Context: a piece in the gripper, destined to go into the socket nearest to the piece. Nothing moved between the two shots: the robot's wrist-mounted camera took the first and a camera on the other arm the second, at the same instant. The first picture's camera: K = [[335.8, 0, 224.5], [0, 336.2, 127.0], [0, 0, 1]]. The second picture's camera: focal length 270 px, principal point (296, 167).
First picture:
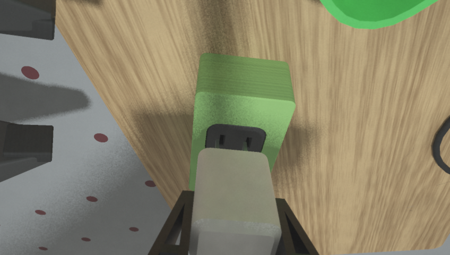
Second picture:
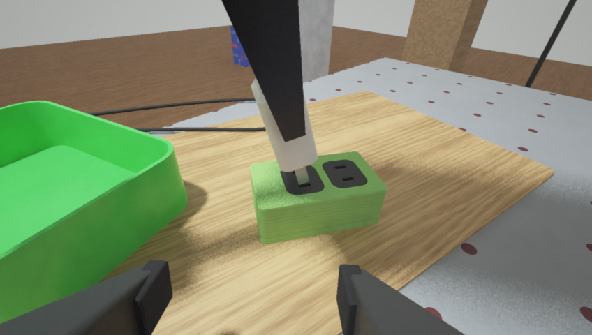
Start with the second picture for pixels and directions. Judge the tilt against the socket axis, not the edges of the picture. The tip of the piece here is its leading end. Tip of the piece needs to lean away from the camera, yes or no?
No
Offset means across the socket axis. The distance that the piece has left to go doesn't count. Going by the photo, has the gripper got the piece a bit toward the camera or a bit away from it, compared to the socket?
A bit toward the camera, 3 mm.
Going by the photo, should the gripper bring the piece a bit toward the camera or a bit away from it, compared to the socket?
A bit away from the camera, 3 mm.
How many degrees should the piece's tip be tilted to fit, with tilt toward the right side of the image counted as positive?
-14°
